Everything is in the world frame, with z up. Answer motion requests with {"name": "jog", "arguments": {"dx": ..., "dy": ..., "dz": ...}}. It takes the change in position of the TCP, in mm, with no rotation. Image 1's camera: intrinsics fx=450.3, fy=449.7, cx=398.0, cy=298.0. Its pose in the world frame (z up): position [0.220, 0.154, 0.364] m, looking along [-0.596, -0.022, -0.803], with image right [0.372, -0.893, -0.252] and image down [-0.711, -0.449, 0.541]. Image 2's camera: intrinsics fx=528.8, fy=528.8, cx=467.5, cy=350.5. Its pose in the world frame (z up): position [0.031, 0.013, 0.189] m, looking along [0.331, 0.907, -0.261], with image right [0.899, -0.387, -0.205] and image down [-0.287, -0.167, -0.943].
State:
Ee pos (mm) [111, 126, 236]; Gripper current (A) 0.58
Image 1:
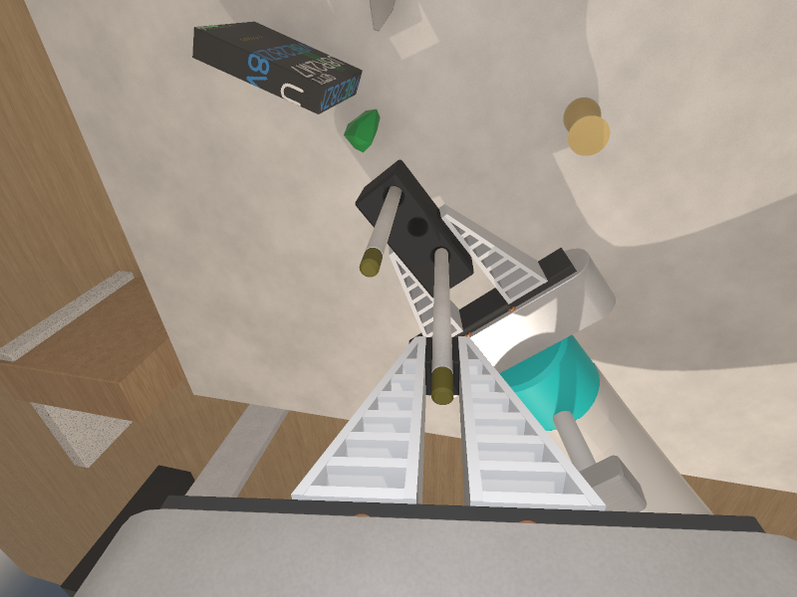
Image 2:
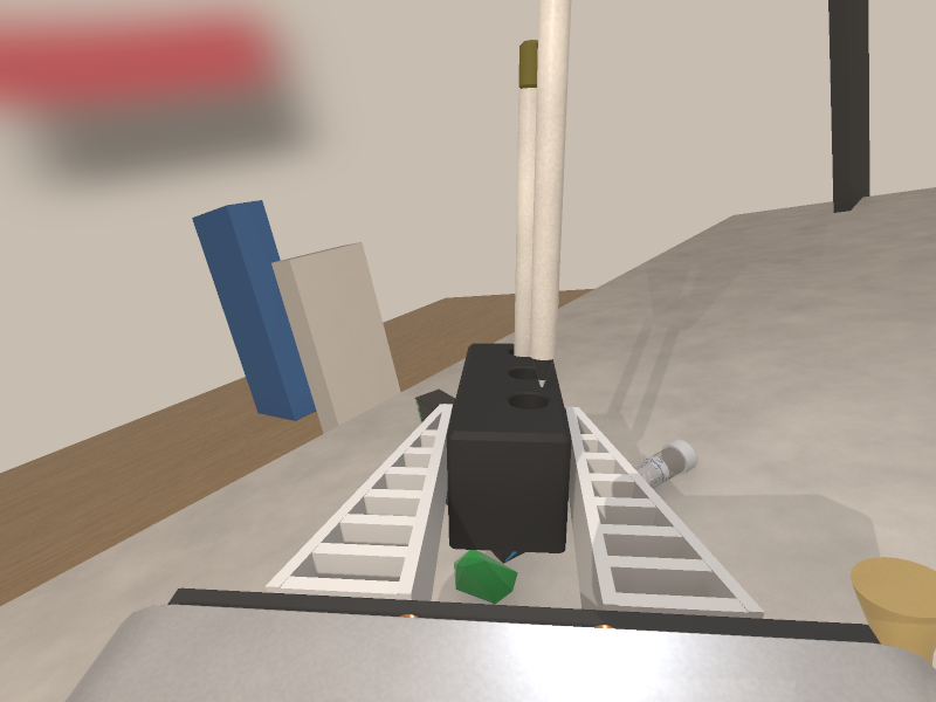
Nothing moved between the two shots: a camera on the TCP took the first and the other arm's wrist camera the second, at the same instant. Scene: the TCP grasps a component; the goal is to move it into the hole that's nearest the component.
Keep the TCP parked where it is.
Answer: {"name": "jog", "arguments": {"dx": 0, "dy": 0, "dz": 0}}
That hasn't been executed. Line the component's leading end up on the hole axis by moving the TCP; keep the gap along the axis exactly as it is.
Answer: {"name": "jog", "arguments": {"dx": -5, "dy": -2, "dz": 1}}
